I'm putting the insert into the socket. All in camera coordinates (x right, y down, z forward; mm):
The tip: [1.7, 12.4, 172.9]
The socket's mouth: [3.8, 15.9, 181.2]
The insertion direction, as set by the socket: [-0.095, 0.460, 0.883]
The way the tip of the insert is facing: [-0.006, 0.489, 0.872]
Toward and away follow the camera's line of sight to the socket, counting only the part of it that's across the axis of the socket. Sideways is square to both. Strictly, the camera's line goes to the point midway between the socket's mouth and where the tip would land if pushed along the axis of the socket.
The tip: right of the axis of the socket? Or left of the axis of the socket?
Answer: left

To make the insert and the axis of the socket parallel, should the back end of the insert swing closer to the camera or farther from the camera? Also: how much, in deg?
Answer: 0 degrees

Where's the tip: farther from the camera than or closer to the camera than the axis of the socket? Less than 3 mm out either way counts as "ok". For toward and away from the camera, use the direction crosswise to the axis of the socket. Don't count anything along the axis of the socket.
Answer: ok

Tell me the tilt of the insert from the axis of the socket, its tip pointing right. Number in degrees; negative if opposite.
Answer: 5
